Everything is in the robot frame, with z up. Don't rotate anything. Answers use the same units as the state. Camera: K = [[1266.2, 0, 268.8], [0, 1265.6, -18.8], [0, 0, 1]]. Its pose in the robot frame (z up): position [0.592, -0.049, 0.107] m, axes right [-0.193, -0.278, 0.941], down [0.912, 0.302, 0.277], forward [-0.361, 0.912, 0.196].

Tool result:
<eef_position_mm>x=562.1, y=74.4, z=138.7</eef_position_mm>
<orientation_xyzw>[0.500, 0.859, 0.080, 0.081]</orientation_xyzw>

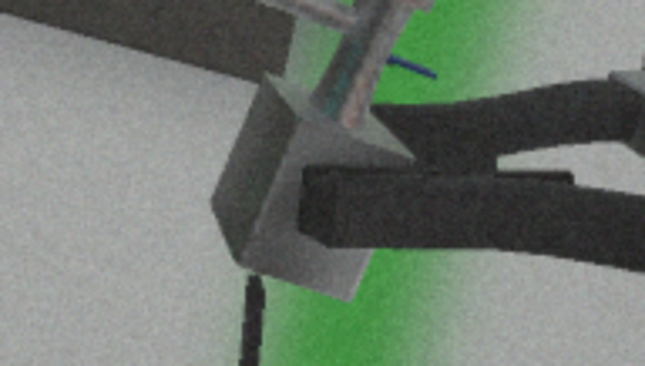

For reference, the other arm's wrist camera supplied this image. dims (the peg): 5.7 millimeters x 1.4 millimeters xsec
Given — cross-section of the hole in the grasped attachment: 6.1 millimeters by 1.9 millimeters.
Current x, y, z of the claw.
x=562.1, y=74.4, z=138.7
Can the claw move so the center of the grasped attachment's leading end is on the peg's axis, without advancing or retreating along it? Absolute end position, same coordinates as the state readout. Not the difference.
x=562.2, y=75.0, z=137.0
